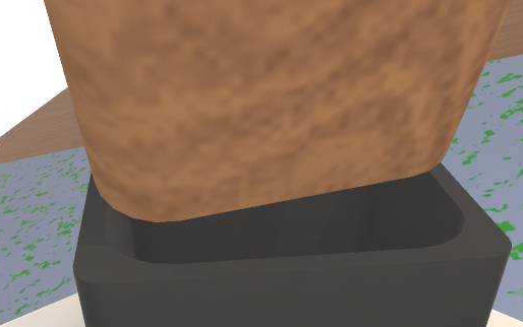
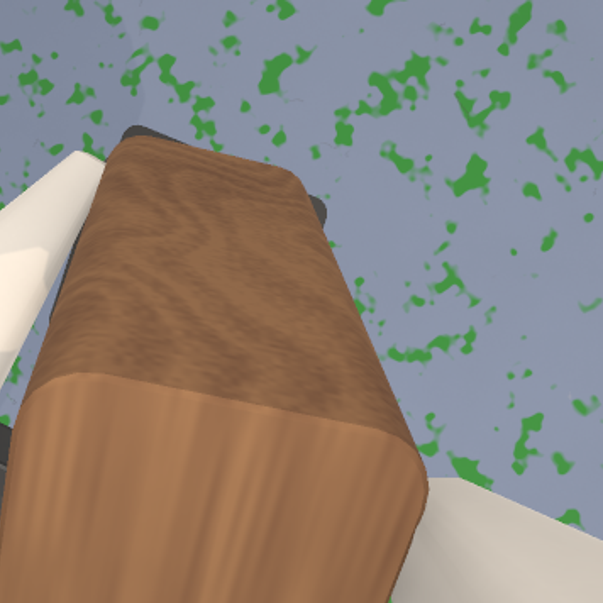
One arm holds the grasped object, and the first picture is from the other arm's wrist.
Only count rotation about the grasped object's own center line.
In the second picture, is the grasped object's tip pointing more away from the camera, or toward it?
Away
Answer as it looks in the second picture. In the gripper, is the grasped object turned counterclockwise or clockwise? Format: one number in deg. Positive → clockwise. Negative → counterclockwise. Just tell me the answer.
12
